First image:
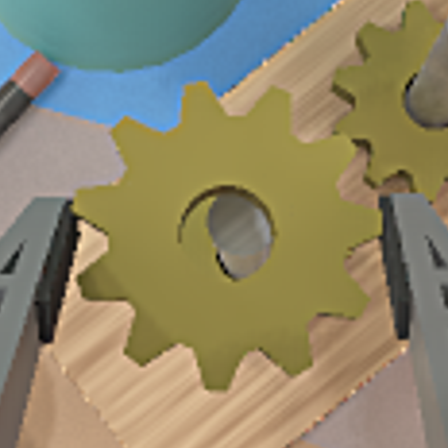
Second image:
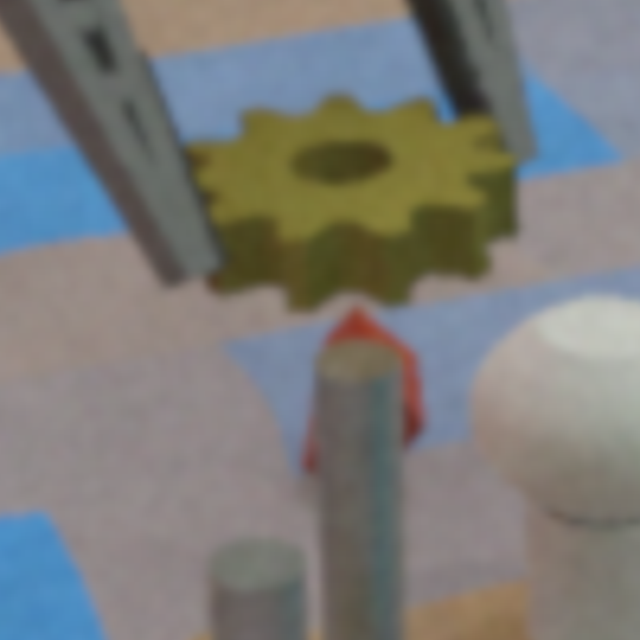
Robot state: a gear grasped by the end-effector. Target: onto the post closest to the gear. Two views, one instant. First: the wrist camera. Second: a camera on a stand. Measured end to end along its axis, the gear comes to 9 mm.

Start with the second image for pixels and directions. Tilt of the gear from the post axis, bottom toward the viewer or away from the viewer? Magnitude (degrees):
2 degrees away
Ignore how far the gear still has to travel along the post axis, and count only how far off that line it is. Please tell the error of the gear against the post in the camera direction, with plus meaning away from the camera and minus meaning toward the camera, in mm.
+4.2 mm
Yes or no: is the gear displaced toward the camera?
No
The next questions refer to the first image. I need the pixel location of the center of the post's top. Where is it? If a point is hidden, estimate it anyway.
(242, 220)
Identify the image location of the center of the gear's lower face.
(226, 239)
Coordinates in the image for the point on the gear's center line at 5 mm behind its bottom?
(227, 235)
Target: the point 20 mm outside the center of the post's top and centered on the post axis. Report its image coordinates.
(239, 203)
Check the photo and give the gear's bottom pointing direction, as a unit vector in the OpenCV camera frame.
[-0.05, 0.13, 0.99]
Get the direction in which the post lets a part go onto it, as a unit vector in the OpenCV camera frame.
[0.00, 0.13, 0.99]
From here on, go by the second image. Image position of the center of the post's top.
(357, 360)
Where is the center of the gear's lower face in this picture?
(346, 233)
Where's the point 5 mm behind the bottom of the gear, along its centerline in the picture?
(343, 192)
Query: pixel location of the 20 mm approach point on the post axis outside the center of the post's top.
(353, 193)
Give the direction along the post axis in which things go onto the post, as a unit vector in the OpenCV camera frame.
[0.03, 0.93, 0.36]
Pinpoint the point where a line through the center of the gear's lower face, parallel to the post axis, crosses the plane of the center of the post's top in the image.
(348, 343)
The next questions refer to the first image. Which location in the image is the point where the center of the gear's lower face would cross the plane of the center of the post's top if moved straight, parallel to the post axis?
(229, 248)
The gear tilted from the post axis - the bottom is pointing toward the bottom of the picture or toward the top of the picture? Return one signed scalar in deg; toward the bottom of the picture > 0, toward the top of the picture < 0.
0
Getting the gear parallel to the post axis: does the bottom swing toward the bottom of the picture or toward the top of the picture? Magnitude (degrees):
0 degrees
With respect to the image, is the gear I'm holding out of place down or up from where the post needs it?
down
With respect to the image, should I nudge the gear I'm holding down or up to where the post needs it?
up
